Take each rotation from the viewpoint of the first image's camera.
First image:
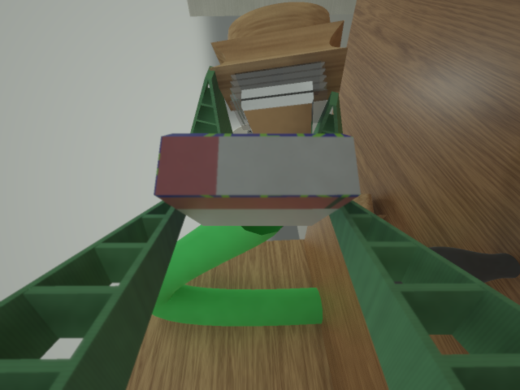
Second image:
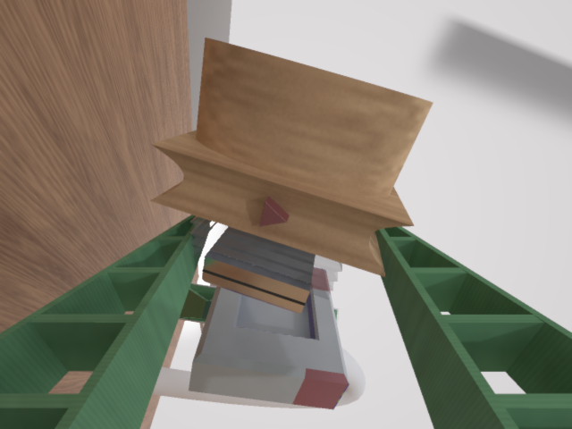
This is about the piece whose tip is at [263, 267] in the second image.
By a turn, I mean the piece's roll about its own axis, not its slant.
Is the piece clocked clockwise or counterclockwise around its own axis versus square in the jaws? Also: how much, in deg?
11 deg counterclockwise
